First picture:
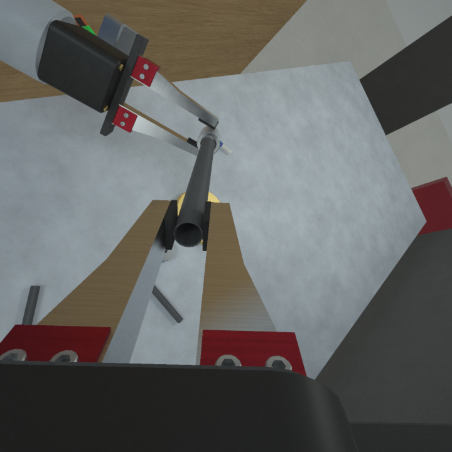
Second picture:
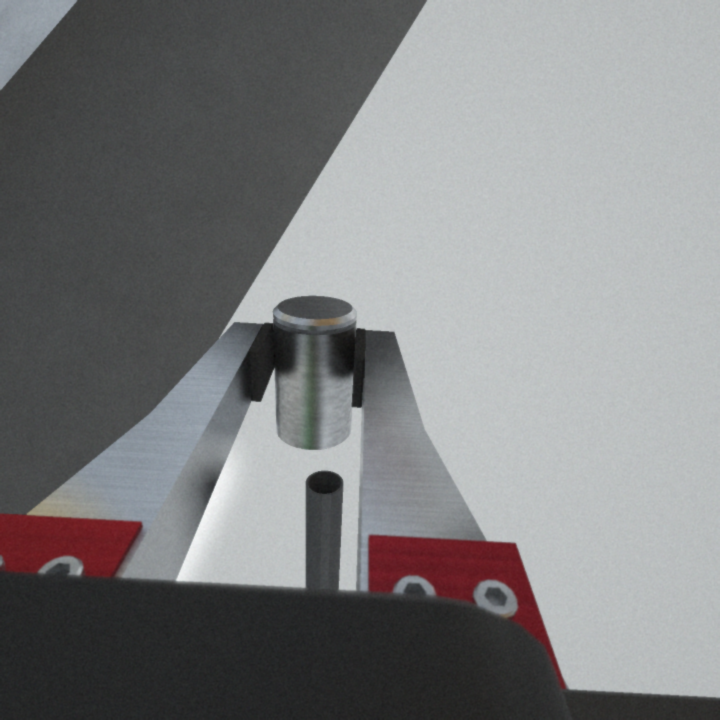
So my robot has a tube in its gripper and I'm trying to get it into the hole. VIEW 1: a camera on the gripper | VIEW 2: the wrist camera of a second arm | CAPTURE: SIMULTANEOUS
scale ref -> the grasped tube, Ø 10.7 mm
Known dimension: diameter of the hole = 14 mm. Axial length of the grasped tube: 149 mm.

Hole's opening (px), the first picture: [208, 143]
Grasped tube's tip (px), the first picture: [208, 144]
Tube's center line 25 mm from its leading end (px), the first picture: [206, 151]
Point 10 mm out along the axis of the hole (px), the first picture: [207, 146]
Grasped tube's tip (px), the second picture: [324, 482]
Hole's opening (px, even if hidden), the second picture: [314, 429]
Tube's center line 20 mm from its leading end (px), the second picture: [323, 536]
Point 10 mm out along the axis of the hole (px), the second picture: [313, 459]
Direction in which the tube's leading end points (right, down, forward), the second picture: [0.05, -0.91, -0.42]
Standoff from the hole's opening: 17 mm
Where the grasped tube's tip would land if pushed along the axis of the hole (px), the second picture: [325, 432]
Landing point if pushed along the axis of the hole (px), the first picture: [208, 139]
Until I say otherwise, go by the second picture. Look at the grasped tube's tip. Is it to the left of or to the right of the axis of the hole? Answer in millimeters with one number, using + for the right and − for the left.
3
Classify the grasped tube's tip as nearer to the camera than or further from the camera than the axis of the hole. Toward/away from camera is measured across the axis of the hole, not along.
Nearer
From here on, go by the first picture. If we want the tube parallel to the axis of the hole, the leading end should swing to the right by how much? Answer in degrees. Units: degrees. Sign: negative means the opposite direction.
0
